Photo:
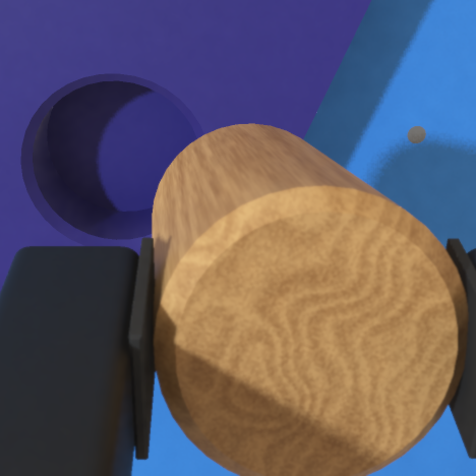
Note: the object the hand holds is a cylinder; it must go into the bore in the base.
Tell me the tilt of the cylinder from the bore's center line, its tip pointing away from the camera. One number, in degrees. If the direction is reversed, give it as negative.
+10

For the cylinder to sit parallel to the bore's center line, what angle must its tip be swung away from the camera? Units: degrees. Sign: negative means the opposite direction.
-10

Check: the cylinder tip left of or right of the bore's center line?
right

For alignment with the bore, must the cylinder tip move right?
no

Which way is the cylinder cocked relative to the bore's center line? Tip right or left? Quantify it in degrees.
left, 3 deg

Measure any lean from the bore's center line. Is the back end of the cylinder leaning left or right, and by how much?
Right, 3°

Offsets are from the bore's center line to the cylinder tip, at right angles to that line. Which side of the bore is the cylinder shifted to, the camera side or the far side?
The camera side, 7.6 mm.
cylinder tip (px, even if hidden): (246, 216)
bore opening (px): (116, 166)
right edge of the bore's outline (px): (200, 175)
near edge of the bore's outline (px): (122, 83)
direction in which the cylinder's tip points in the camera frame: [-0.09, -0.18, 0.98]
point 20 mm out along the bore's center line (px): (104, 202)
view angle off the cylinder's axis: 15 deg
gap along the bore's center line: 37.2 mm
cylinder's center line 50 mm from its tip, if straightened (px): (272, 413)
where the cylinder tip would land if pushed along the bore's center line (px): (237, 145)
